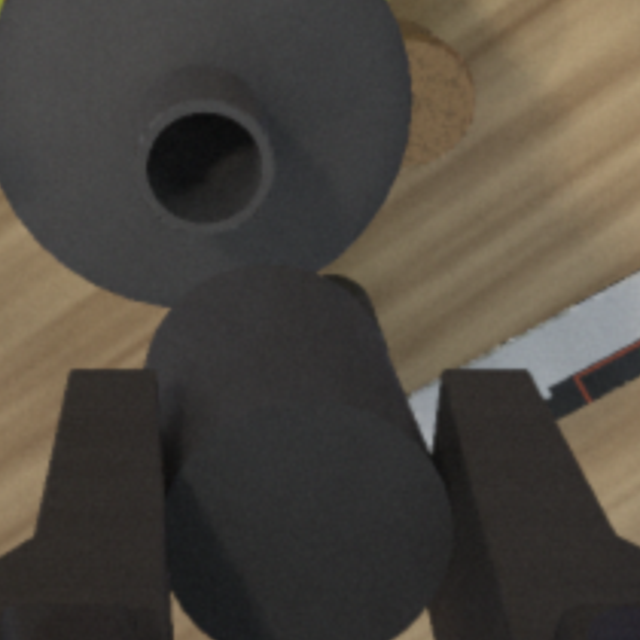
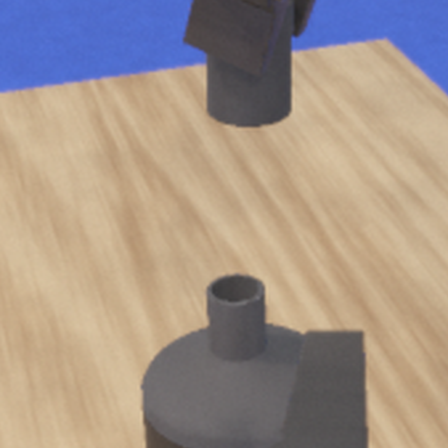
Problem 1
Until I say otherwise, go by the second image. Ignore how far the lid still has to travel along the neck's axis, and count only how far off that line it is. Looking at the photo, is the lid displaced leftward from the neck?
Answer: No

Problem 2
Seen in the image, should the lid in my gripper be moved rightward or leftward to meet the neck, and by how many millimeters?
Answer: Leftward, 5 mm

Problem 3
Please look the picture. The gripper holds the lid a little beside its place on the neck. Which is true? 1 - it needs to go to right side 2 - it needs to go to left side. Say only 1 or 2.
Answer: 2

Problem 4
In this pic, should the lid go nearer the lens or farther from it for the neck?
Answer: Nearer

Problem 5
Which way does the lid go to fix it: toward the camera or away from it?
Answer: Toward the camera, 1 mm.

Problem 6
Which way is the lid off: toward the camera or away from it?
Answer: Away from the camera, 1 mm.
